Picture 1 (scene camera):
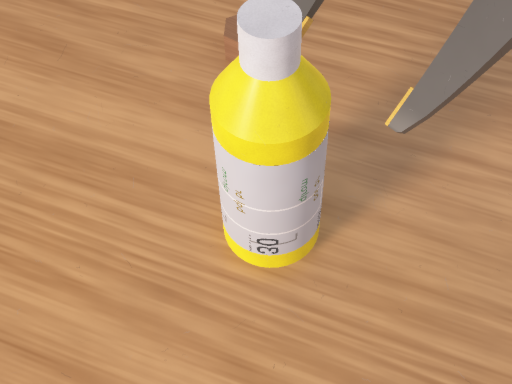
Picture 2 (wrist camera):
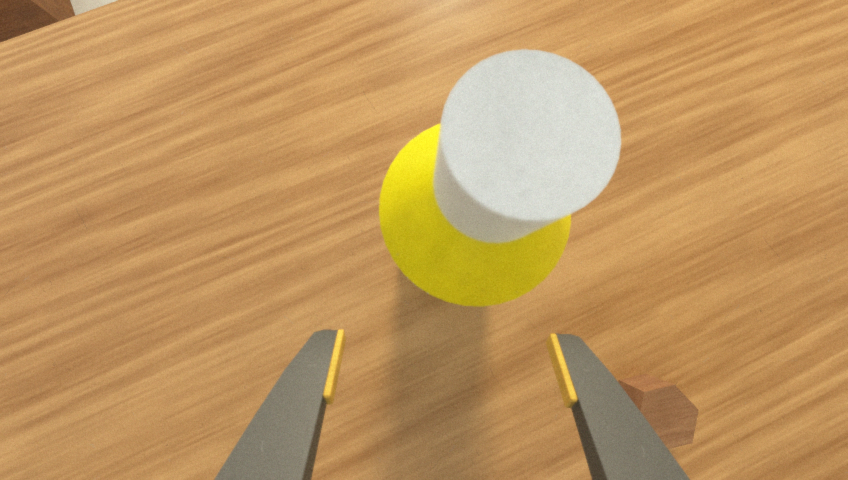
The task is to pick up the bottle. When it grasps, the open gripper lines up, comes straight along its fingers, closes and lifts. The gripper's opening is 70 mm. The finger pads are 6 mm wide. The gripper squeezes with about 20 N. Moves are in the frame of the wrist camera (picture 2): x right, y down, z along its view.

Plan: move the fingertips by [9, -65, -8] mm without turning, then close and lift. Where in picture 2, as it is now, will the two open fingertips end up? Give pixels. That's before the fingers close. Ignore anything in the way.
[367, 139] and [583, 145]

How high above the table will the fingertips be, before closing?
115 mm

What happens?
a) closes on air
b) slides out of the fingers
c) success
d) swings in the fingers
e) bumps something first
c
